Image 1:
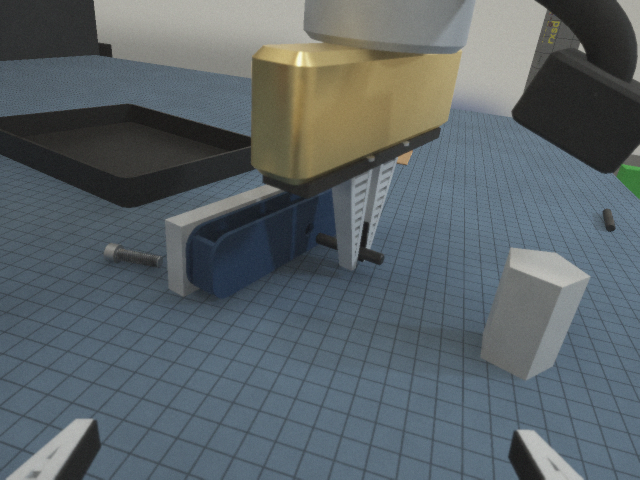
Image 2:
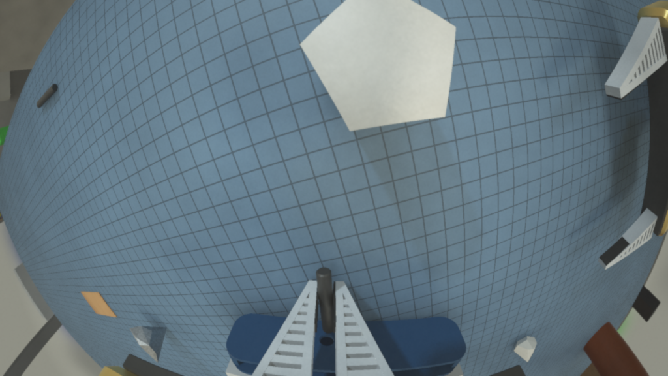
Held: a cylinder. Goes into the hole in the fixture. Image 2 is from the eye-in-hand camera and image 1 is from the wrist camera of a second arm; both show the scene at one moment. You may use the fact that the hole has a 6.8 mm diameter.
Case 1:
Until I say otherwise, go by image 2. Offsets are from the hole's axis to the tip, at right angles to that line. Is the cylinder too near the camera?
No
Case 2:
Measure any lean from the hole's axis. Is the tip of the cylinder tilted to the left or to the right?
The tip is tilted to the right.
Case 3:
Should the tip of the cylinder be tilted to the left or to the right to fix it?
The tip should be tilted to the left.
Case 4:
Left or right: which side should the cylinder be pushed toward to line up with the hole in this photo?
left
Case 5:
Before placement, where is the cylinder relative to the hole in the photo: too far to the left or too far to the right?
It's too far to the right.
